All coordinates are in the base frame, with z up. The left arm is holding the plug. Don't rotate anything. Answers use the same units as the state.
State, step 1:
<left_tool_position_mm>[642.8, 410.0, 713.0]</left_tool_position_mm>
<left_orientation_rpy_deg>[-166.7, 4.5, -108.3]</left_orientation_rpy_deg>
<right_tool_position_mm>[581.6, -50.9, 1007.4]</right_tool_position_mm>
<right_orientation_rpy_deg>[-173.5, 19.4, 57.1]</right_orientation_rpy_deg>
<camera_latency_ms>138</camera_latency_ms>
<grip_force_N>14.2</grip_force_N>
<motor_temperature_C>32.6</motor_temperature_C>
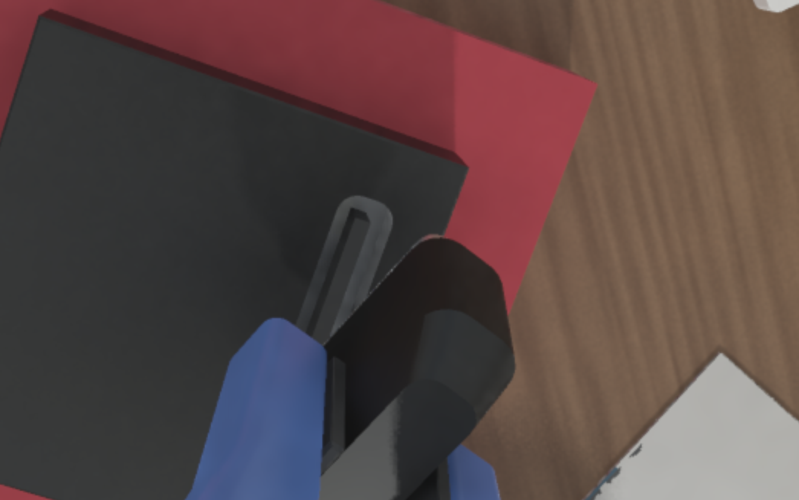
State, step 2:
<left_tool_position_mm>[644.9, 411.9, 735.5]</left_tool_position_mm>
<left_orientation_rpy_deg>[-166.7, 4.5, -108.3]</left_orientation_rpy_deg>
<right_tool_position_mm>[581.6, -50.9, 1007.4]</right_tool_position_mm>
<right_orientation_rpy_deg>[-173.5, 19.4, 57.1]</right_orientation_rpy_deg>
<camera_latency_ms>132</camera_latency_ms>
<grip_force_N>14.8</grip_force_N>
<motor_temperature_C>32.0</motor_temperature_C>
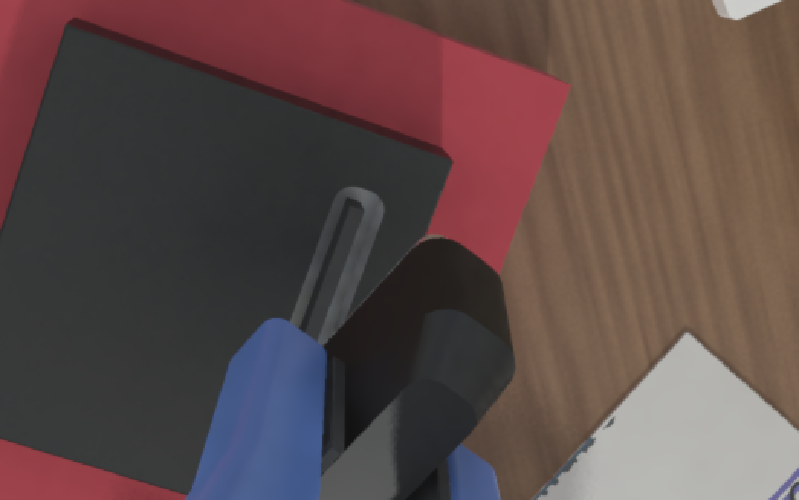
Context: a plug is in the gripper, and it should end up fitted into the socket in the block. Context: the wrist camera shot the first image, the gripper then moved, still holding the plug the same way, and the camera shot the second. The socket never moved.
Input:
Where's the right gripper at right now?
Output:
[581.6, -50.9, 1007.4]

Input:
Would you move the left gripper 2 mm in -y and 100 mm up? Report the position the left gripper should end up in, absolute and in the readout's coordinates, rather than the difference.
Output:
[644.9, 409.9, 835.5]
